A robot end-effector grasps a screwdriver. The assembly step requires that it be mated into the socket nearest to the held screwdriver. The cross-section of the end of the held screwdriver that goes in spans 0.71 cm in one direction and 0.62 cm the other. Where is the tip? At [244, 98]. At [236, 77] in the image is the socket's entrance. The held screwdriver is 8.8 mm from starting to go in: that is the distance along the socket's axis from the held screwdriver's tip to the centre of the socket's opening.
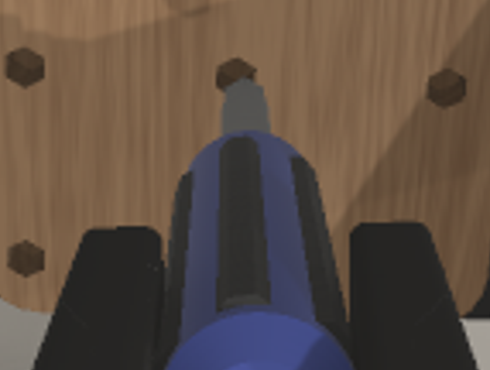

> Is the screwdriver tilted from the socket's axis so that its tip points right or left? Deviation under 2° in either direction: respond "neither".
neither
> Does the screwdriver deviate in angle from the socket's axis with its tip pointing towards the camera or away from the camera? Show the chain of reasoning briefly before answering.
Tip at [244, 98]
50 mm back along its center line: [248, 172]
If it were straight, that would be at [239, 240]
The difference has a component of 65.3 px towards the camera
At about 6.96 px/mm, that's 65.3 / 6.96 = 9.4 mm
Its back end leans asin(9.4 / 50) = 11° that way, so its tip points away from the camera
Answer: Away
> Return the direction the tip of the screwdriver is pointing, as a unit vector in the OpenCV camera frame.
[-0.03, -0.24, 0.97]
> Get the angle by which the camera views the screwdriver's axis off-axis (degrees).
11
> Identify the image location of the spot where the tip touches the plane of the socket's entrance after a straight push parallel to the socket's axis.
[245, 78]
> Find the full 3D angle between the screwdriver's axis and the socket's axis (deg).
11
